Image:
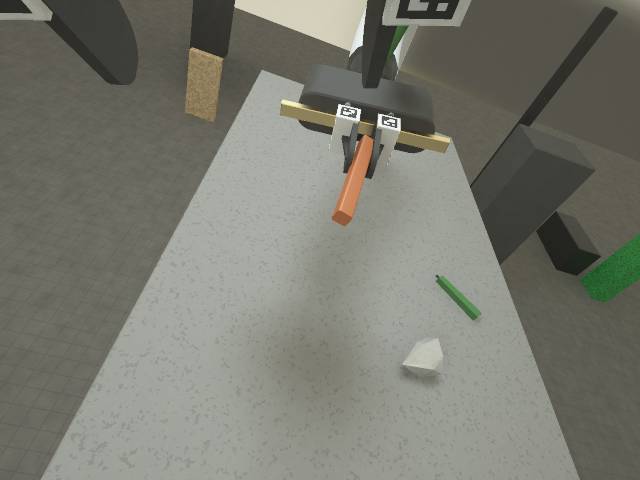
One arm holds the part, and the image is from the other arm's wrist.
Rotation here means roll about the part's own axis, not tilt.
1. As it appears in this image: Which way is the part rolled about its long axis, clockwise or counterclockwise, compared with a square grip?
Clockwise
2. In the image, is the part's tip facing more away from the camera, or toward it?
Toward
